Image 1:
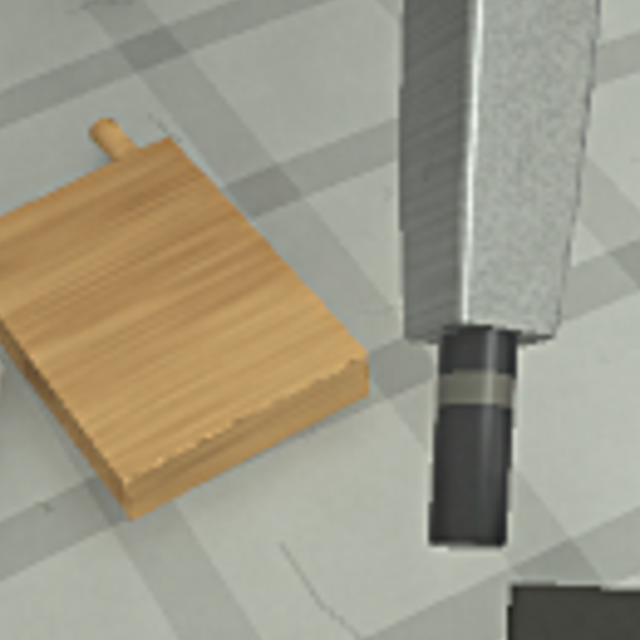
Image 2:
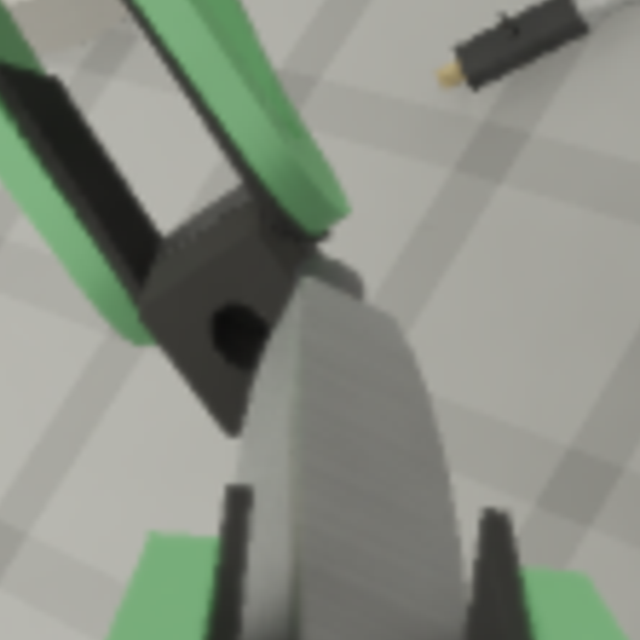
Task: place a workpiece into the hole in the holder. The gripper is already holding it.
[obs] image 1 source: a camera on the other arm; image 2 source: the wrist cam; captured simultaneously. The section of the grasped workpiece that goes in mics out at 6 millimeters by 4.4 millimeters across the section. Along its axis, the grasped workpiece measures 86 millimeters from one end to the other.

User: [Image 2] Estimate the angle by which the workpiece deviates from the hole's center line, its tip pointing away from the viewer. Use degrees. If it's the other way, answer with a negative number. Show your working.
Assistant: If it were straight, the workpiece would be seen about 15° from end-on
It's seen about 17° from end-on
Its back end leans 17 - 15 = 2° away from the viewer, so its tip points toward the viewer
Answer: -2
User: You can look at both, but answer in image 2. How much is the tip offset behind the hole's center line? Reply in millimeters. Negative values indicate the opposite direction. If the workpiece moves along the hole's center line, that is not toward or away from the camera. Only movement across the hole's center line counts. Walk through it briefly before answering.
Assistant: Image 2: tip at (329, 284), hole at (242, 338)
Image 1: tip at (466, 545), hole at (609, 589)
Let g be the gap along the axis, d the offset away from image 2's camera, and s the offset to the right in image 2
s ≈ 6.7 mm
In image 2 it looks -5.1 mm out along the axis: 0.29 g + 0.96 d - 0.06 s = -5.1
In image 1 it looks 2.2 mm out along the axis: 1.0 g - 0.01 d - 0.01 s = 2.2
Solving: g = 2.2 mm, d = -5.6 mm
Answer: -5.6
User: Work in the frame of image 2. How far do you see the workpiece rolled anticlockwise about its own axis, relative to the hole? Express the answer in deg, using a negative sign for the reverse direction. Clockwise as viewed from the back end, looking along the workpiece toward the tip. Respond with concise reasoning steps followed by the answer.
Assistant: Across its tip, its midline runs from (296, 268) to (363, 300)
Matched to the hole, that would run from (308, 255) to (350, 313)
So it's rolled about 29° anticlockwise
Answer: 29
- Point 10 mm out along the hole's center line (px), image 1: (618, 424)
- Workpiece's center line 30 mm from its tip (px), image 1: (495, 68)
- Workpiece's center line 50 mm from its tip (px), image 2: (341, 542)
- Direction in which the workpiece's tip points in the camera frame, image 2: [0.04, -0.48, 0.88]
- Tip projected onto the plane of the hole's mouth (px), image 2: (329, 277)
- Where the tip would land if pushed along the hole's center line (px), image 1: (464, 582)
